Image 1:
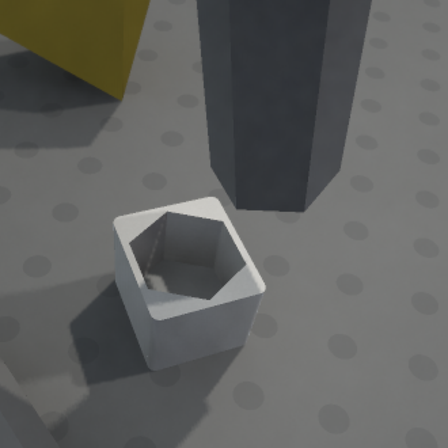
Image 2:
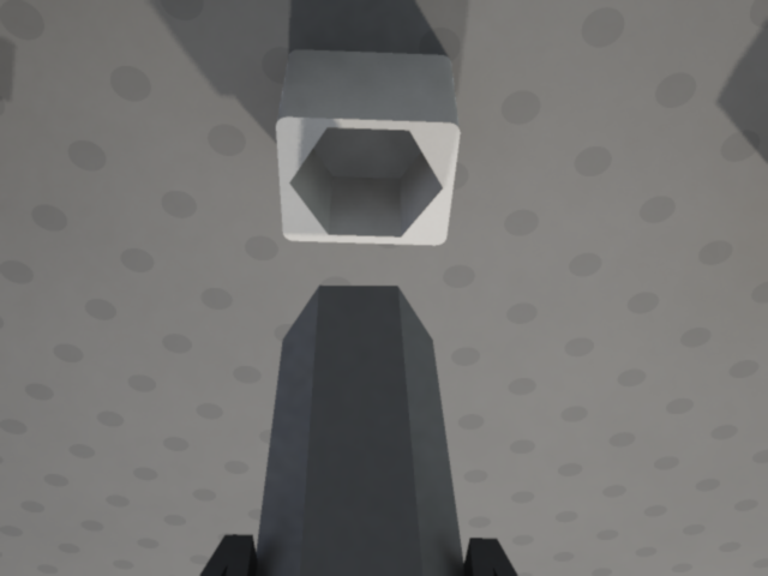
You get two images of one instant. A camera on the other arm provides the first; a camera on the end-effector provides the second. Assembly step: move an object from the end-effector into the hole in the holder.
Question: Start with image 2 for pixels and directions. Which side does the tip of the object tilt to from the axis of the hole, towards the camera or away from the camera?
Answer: away
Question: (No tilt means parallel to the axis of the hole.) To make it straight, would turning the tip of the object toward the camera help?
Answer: Yes
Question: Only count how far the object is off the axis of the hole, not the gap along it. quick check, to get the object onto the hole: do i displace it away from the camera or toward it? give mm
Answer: toward the camera, 19.7 mm
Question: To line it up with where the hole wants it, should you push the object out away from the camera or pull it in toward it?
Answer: Pull in
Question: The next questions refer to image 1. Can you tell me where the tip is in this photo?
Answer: (274, 168)
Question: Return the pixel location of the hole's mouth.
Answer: (187, 253)
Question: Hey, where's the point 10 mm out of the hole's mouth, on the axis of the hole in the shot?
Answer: (190, 228)
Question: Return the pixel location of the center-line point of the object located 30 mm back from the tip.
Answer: (279, 54)
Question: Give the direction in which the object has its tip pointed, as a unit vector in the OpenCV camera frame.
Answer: [0.12, 0.49, 0.86]
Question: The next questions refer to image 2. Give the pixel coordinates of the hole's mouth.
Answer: (366, 185)
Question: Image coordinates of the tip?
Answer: (358, 339)
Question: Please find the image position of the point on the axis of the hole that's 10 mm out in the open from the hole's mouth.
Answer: (365, 215)
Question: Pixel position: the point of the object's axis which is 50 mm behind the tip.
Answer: (359, 541)
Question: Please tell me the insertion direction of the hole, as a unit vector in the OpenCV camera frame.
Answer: [0.00, -0.70, 0.71]
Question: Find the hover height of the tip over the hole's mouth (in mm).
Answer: 26.0 mm
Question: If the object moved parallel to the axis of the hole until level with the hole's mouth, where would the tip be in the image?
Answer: (360, 254)
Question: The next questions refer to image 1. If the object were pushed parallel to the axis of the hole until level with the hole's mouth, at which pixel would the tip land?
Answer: (253, 239)
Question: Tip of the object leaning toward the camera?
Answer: No
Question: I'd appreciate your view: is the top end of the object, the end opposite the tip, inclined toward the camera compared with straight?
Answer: Yes
